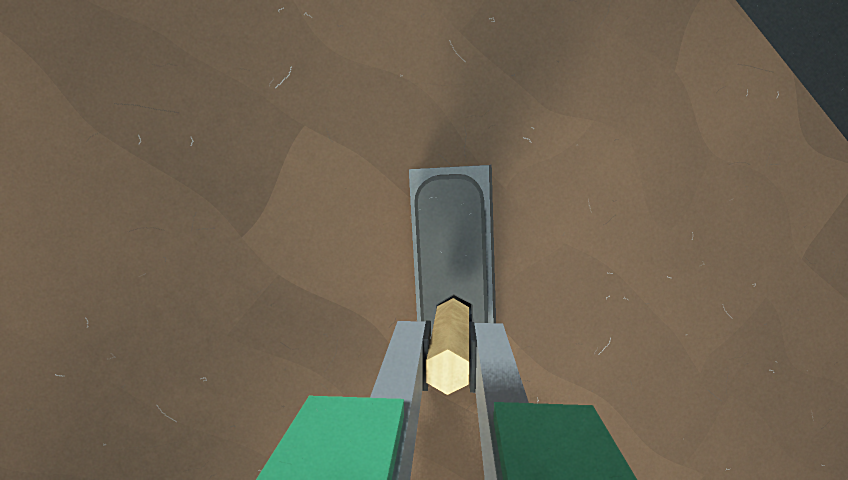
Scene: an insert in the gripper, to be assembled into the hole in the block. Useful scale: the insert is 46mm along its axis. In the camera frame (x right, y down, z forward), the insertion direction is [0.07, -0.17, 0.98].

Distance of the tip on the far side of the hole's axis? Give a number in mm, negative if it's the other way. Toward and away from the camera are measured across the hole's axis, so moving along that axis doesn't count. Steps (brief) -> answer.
Tip at (453, 315), hole at (454, 314)
Gap along the axis ≈ 15.2 mm
Pushed straight in, it lands at (453, 303)
Its miss has a component of 10.5 px closer to the camera
Scale that way ≈ 2.34 px/mm
Offset = 10.5 / 2.34 = 4.5 mm
Answer: -4.5
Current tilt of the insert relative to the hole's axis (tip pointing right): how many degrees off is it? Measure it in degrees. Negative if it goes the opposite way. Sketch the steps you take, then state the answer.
Tip at (453, 315)
30 mm back along its center line: (449, 348)
If it were straight, that would be at (451, 345)
The difference has a component of 1.7 px left
At about 3.15 px/mm, that's 1.7 / 3.15 = 0.5 mm
Its rear end leans asin(0.5 / 30) = 1° that way, so its tip points right
Answer: 1
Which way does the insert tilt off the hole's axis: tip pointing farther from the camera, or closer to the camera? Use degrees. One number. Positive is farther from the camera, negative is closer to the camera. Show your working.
Tip at (453, 315)
30 mm back along its center line: (449, 348)
If it were straight, that would be at (451, 345)
The difference has a component of 2.8 px farther from the camera
At about 2.98 px/mm, that's 2.8 / 2.98 = 0.9 mm
Its rear end leans asin(0.9 / 30) = 2° that way, so its tip points closer to the camera
Answer: -2
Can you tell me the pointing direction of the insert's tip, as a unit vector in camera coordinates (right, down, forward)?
[0.09, -0.20, 0.98]
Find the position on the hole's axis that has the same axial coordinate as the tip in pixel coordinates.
(454, 327)
